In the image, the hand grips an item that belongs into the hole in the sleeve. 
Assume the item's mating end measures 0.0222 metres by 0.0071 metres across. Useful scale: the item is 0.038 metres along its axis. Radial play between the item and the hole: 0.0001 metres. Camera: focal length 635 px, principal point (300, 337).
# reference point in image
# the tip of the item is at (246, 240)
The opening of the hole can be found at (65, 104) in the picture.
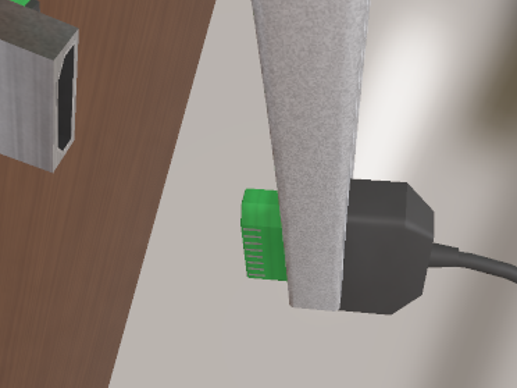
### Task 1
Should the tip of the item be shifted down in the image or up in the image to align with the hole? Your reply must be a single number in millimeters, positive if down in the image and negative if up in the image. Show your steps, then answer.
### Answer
Tip at (246, 240), hole at (65, 104)
Gap along the axis ≈ 41.4 mm
Pushed straight in, it lands at (52, 168)
Its miss has a component of 64.3 px down in the image
Scale that way ≈ 5.16 px/mm
Offset = 64.3 / 5.16 = 12.5 mm
So: -12.5
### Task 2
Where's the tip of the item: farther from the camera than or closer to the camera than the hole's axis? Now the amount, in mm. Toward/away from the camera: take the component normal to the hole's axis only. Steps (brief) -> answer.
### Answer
Tip at (246, 240), hole at (65, 104)
Gap along the axis ≈ 41.4 mm
Pushed straight in, it lands at (52, 168)
Its miss has a component of 5.6 px farther from the camera
Scale that way ≈ 1.53 px/mm
Offset = 5.6 / 1.53 = 3.7 mm
So: 3.7 mm farther
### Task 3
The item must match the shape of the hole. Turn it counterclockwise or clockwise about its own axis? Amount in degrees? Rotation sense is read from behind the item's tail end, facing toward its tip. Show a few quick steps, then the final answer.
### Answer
Across its tip, its midline runs from (243, 252) to (249, 228)
Matched to the hole, that would run from (243, 252) to (249, 228)
So it's rolled about 0°
So: 0°
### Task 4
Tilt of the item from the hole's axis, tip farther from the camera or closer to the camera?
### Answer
farther
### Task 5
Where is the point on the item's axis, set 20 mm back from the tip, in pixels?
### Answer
(341, 247)
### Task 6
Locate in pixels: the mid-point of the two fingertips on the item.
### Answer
(321, 261)
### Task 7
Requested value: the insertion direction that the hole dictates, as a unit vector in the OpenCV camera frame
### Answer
[-0.93, -0.33, -0.15]
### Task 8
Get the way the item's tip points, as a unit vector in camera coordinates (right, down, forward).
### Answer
[-0.99, -0.09, 0.09]
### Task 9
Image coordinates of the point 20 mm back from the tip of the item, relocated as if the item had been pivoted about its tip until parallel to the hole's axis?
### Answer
(334, 272)
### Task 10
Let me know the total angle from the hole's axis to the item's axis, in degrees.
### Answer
20
